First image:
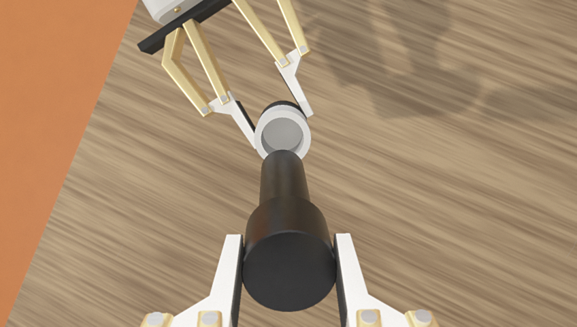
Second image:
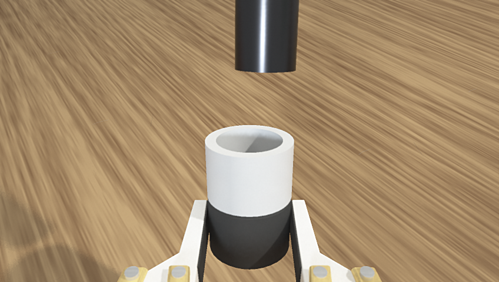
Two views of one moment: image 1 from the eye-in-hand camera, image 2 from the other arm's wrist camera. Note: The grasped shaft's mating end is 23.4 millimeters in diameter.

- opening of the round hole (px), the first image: [282, 138]
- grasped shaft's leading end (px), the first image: [282, 169]
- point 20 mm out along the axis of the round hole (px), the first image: [282, 146]
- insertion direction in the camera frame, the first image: [0.00, -0.27, 0.96]
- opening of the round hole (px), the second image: [249, 139]
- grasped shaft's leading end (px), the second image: [265, 69]
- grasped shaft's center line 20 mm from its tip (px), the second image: [266, 14]
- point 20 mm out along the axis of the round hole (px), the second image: [249, 88]
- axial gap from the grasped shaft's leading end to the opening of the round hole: 25 mm
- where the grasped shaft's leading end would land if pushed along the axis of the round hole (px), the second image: [264, 130]
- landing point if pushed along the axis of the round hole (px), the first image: [282, 158]

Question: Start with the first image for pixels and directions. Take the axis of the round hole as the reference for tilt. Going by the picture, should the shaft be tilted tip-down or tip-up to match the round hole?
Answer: tip-down

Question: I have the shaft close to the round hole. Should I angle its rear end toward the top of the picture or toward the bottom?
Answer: Top

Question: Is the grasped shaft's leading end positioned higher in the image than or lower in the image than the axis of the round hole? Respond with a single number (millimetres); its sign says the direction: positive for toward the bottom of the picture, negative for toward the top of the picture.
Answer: +12

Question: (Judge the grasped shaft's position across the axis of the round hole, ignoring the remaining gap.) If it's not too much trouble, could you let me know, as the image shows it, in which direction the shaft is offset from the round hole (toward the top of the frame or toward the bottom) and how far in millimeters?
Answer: Toward the bottom of the frame, 12 mm

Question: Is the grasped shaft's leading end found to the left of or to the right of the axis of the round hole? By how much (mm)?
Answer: 0 mm

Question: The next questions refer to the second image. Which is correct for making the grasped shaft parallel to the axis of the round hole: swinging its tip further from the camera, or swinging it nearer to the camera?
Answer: further
